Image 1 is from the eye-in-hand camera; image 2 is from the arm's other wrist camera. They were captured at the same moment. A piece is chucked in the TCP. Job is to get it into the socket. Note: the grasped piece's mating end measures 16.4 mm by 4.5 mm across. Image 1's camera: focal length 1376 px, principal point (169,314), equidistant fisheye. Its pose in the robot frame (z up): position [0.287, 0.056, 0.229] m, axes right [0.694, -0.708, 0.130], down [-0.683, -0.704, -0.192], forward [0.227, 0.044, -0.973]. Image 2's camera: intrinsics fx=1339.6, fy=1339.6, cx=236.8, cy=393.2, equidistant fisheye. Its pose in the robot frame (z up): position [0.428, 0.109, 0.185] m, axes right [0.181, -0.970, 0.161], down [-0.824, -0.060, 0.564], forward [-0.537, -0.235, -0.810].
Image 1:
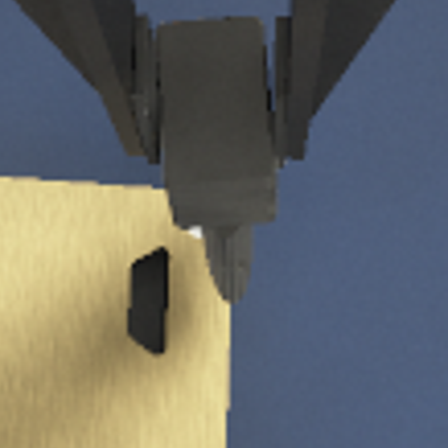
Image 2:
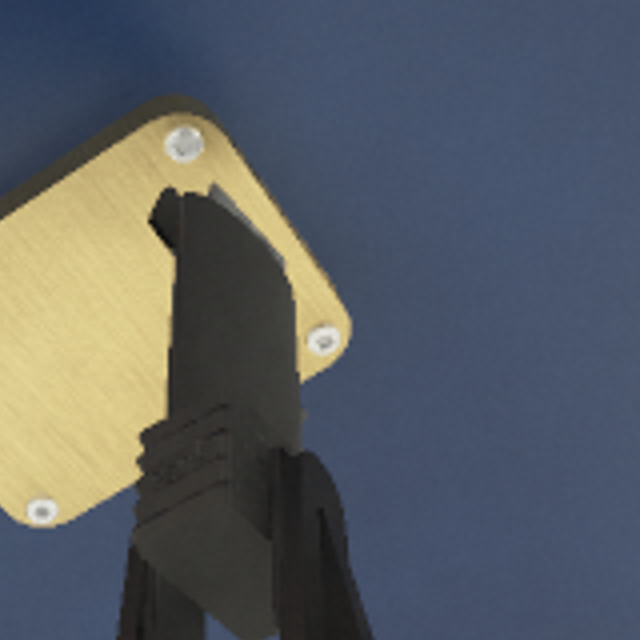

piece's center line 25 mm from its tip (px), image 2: (238,344)
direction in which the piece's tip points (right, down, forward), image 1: [0.07, 0.19, 0.98]
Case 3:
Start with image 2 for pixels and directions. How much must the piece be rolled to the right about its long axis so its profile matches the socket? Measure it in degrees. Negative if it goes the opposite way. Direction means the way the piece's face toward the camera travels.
6.0
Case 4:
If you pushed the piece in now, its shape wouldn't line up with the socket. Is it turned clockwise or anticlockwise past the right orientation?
It's turned anticlockwise past it.
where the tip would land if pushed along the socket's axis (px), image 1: (209,264)
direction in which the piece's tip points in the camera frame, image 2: [0.00, -0.66, 0.75]
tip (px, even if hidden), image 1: (228,236)
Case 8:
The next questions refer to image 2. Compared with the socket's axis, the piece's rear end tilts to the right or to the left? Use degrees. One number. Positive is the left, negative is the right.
10.5
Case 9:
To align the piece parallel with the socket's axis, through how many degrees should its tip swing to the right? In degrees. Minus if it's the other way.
-10.5
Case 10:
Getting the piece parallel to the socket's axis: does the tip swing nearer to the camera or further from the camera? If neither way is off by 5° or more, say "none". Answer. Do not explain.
none
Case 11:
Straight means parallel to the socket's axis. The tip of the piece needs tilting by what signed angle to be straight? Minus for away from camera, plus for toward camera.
-3.8°
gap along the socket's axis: 18.5 mm
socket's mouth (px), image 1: (148,300)
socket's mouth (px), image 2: (186,239)
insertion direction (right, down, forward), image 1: [-0.13, 0.19, 0.97]
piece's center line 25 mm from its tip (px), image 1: (223,192)
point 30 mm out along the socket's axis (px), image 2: (215,345)
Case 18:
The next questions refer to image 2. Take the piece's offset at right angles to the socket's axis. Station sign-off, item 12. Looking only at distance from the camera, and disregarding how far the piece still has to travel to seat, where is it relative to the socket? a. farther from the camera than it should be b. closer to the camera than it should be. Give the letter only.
b
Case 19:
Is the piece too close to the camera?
Yes.
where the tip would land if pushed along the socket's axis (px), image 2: (217,171)
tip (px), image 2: (238,228)
